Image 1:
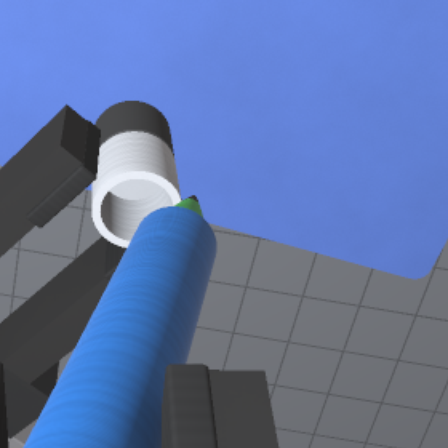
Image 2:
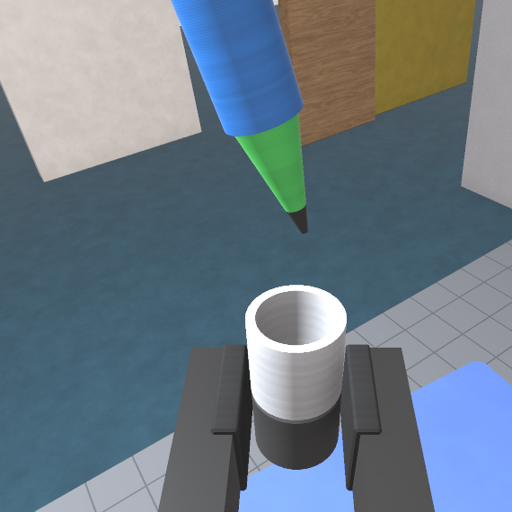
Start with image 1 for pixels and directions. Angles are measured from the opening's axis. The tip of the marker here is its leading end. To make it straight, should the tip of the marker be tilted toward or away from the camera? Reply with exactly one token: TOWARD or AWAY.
TOWARD

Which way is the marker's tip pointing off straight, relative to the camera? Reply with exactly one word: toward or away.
away

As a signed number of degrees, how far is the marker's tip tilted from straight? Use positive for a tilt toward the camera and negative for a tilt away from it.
-12.4°

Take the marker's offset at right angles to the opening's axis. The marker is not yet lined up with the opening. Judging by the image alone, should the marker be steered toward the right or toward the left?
Toward the left

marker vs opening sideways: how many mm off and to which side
14.1 mm, right

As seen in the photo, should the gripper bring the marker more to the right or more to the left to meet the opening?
It should bring it more to the left.

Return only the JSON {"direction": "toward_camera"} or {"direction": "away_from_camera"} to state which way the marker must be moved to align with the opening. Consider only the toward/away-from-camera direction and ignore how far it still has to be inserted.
{"direction": "away_from_camera"}

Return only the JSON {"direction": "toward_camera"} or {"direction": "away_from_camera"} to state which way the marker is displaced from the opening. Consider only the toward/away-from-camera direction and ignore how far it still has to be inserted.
{"direction": "toward_camera"}

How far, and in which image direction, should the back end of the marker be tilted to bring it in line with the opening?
11.4° to the right

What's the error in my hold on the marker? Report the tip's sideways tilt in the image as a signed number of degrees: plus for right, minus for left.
11.4°
